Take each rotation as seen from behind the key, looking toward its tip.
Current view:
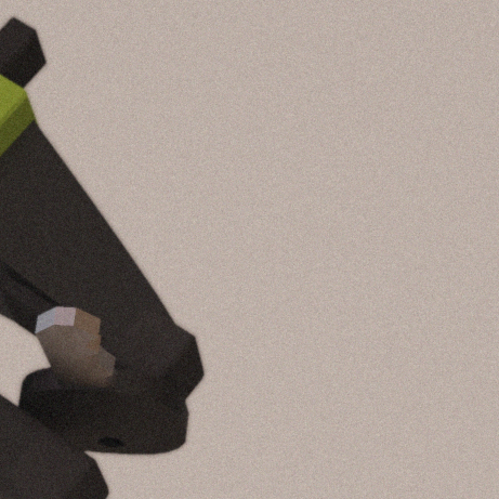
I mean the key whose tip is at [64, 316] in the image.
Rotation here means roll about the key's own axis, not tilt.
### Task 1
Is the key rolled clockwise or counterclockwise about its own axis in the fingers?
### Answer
clockwise
